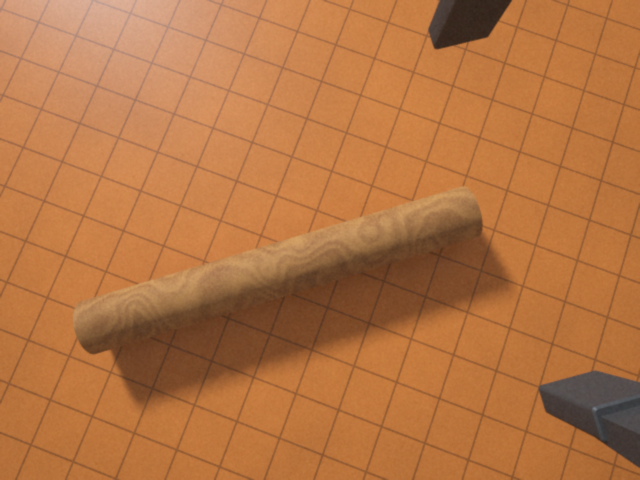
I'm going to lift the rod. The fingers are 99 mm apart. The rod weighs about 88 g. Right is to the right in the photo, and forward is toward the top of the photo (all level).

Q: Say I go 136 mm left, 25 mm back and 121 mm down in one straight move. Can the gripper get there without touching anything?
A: Yes
